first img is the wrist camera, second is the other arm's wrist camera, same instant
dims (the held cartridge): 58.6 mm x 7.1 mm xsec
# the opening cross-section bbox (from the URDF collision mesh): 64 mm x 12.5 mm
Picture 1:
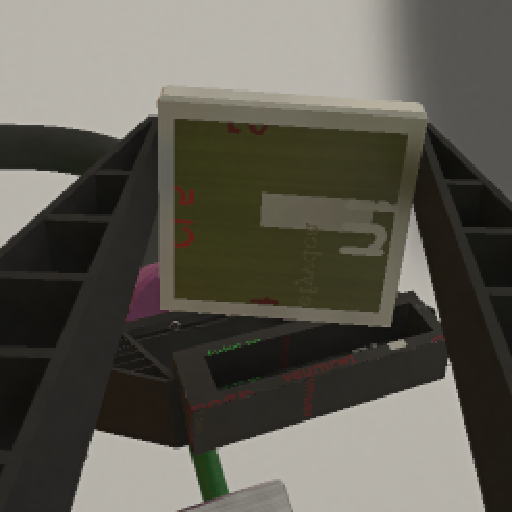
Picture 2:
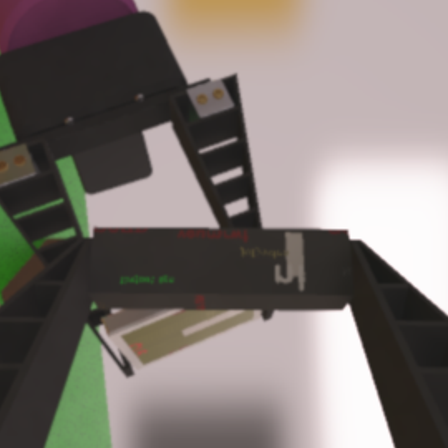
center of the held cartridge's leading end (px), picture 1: (275, 311)
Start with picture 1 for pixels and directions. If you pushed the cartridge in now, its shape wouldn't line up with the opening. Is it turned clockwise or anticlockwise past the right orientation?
It's turned clockwise past it.
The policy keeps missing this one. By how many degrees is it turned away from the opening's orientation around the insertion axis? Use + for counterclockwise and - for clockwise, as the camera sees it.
-23.6°
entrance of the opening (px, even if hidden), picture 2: (227, 278)
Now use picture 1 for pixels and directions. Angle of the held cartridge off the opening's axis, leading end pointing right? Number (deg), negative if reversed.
-1.5
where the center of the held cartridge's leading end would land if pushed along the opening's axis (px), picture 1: (273, 356)
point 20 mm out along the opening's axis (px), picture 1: (326, 286)
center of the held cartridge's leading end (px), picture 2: (184, 293)
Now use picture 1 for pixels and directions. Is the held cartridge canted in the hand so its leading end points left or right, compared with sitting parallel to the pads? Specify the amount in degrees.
left, 2.8°
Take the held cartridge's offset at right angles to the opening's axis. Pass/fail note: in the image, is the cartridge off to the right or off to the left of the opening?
Off to the left
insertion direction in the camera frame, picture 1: [-0.03, 0.89, 0.46]
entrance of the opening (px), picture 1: (321, 343)
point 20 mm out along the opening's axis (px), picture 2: (226, 297)
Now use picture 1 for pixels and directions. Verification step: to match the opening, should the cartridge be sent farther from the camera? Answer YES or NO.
YES
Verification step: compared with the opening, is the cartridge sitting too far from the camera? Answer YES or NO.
NO
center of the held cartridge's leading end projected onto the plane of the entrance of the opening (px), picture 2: (181, 278)
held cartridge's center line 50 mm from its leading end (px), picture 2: (195, 331)
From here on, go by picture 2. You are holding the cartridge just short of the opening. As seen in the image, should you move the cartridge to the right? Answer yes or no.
Yes
